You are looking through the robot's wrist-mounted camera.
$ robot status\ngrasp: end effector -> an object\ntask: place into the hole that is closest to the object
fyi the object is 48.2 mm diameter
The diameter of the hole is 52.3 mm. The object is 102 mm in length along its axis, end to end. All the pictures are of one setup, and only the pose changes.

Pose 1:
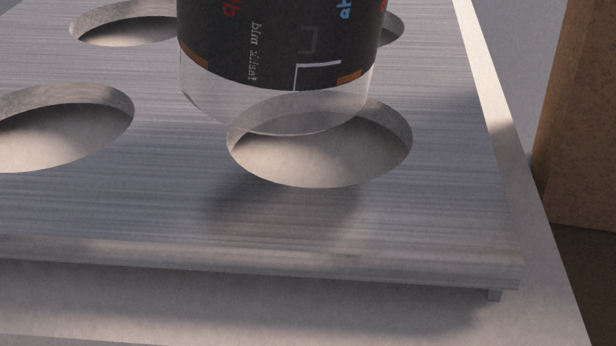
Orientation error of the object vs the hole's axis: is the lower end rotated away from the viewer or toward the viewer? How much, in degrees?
Away, 4°
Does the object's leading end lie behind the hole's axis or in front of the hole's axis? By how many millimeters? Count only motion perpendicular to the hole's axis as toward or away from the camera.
In front, 5.3 mm
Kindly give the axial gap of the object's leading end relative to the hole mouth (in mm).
18.0 mm

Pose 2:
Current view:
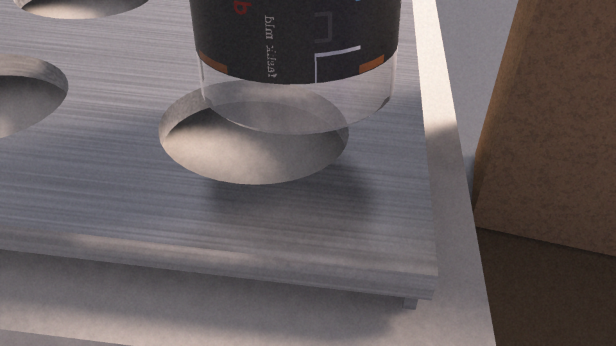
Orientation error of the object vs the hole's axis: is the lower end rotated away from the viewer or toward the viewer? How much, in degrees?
Toward, 2°
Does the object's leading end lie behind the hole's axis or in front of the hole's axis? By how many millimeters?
In front, 6.8 mm
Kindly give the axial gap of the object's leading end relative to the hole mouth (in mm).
15.9 mm
